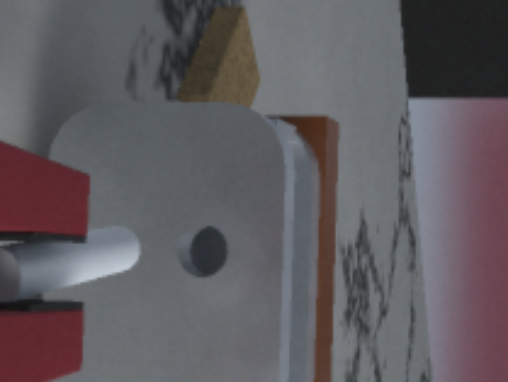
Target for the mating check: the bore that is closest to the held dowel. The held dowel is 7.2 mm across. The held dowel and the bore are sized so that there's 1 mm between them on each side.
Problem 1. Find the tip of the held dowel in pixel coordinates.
(118, 248)
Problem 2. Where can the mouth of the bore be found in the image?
(202, 251)
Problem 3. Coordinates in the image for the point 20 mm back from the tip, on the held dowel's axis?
(65, 260)
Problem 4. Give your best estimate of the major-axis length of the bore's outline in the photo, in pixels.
53
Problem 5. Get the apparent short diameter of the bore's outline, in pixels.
50
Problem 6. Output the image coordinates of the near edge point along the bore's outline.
(227, 251)
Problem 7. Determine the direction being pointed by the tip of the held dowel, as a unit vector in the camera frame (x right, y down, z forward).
[0.17, -0.06, 0.98]
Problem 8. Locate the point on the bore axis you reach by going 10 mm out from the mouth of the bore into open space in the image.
(182, 250)
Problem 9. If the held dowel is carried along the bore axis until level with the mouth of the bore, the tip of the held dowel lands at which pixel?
(159, 249)
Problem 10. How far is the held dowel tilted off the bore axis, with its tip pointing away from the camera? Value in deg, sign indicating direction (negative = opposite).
+1
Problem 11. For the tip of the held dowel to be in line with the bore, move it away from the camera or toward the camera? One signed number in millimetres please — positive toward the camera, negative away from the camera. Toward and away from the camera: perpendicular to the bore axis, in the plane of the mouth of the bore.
+7.9
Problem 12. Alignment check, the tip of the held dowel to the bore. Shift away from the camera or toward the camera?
toward
